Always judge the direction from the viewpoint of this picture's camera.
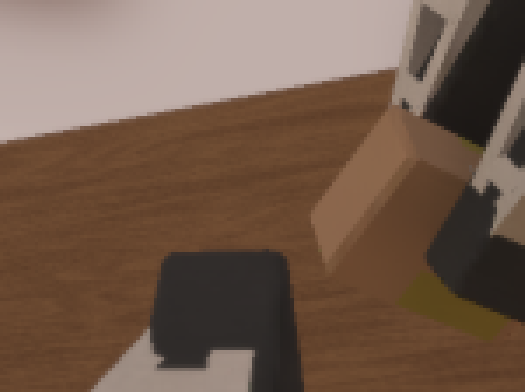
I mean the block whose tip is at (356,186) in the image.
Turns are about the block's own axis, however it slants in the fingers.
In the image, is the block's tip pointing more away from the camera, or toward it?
Toward
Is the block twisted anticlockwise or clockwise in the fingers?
Clockwise
